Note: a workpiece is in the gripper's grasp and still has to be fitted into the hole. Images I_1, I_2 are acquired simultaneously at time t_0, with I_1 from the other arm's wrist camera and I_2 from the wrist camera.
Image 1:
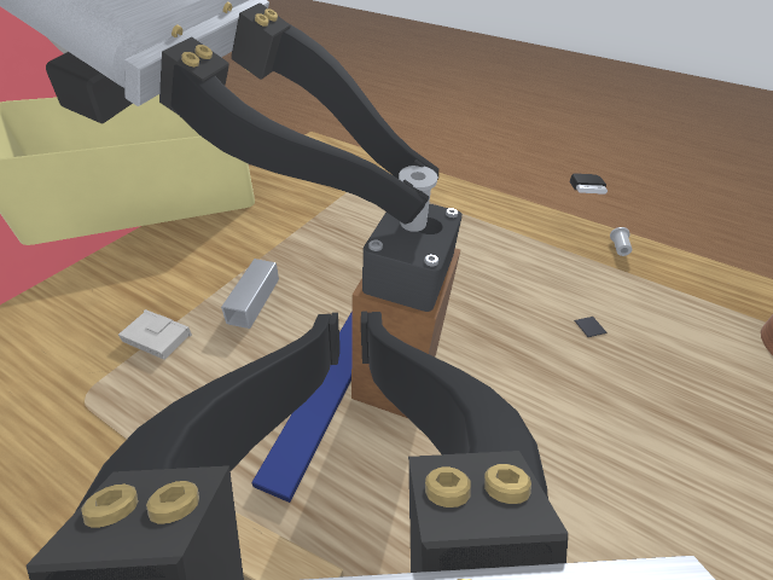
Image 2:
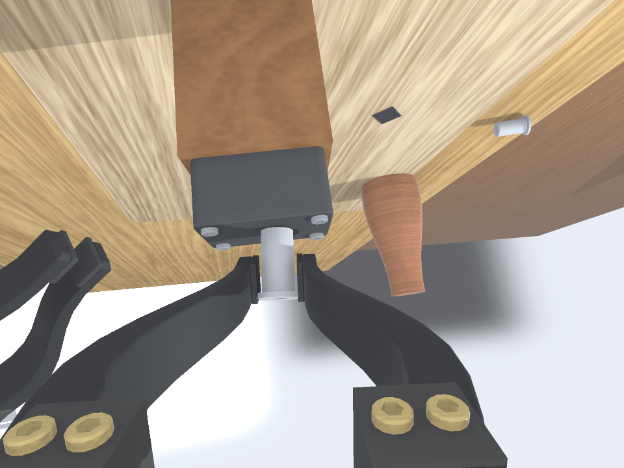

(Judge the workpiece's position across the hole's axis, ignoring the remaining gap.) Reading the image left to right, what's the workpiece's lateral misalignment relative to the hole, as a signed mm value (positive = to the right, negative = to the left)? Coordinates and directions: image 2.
-2.0 mm

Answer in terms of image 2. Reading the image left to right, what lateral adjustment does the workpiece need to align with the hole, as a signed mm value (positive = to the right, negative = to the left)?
+2.0 mm

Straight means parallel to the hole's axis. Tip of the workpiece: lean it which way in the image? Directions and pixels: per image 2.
Left

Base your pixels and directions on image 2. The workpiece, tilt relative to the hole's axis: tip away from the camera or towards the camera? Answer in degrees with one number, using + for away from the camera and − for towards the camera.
0.0

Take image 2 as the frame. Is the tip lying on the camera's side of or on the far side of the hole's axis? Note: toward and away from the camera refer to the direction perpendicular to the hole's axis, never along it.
camera's side

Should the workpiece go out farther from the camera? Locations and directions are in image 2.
Yes
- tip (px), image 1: (413, 223)
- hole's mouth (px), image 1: (428, 225)
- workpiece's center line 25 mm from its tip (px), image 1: (417, 180)
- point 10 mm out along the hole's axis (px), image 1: (430, 208)
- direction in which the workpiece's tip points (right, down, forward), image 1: [-0.03, 0.66, 0.75]
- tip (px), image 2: (277, 231)
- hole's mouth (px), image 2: (282, 233)
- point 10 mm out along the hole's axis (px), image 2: (284, 256)
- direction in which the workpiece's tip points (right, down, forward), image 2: [-0.05, -0.97, 0.25]
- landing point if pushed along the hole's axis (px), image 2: (276, 229)
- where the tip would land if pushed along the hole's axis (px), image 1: (413, 224)

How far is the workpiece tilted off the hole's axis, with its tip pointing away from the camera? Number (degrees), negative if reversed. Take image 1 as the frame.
4.4

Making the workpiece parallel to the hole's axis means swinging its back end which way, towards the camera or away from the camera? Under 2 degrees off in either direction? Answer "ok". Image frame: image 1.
away

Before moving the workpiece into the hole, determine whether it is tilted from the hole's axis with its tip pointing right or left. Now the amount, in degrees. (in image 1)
right, 1.0 degrees
